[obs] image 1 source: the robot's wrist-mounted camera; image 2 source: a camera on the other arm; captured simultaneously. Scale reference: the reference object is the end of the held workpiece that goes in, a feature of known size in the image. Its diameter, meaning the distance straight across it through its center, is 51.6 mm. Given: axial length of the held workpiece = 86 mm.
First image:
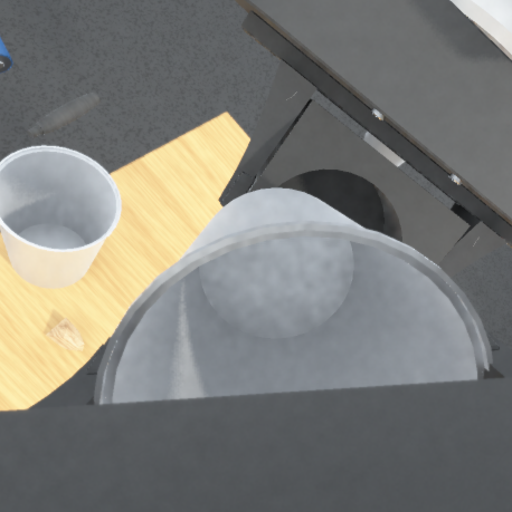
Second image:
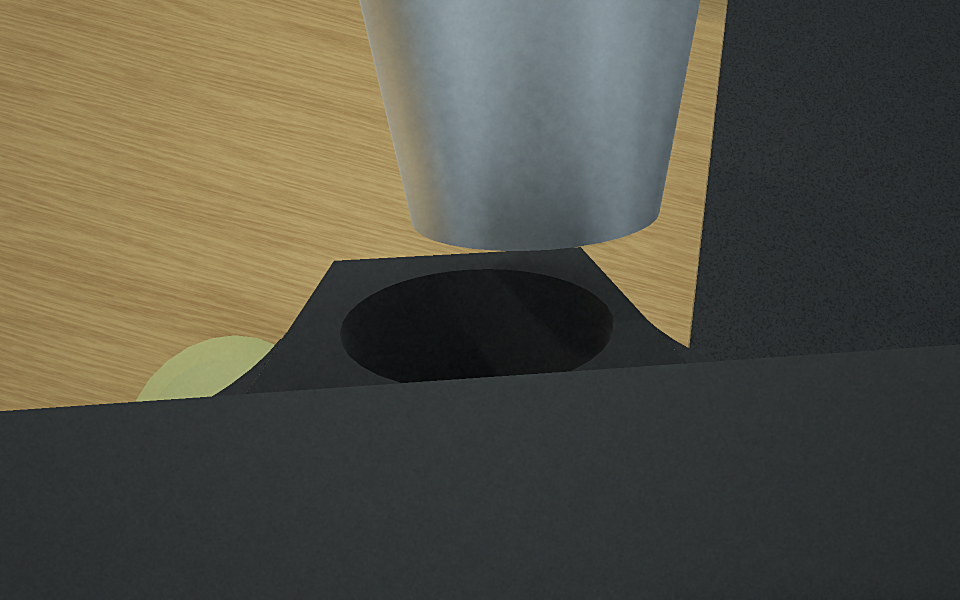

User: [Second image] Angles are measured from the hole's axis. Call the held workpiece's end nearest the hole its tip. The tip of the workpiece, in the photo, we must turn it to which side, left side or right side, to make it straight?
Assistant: left
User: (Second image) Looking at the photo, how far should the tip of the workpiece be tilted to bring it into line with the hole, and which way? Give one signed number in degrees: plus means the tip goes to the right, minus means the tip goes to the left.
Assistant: -2.2°
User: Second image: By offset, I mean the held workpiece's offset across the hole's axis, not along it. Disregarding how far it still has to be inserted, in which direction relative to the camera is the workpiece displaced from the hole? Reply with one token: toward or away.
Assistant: away
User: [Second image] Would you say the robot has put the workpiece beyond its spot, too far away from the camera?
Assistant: Yes
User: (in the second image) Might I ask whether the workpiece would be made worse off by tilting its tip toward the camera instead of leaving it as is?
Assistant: No
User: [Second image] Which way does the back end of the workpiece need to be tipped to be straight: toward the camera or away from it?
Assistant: The back end needs to be tipped away from the camera.
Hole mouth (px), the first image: x=327, y=247
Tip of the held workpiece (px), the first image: x=278, y=268
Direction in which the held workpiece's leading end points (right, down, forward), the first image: [-0.16, -0.37, 0.91]
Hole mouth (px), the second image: x=476, y=314
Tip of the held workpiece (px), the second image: x=531, y=210
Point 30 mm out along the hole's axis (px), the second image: x=470, y=164
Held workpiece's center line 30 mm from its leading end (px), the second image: x=527, y=52
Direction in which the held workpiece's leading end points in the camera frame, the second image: [0.07, 0.90, 0.44]
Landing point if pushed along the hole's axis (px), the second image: x=531, y=289
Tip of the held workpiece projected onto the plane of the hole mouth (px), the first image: x=277, y=252
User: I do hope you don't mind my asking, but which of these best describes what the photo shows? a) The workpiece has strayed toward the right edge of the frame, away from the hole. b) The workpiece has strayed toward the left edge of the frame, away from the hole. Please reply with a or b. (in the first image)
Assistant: b
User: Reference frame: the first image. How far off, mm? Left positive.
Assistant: 17.6 mm
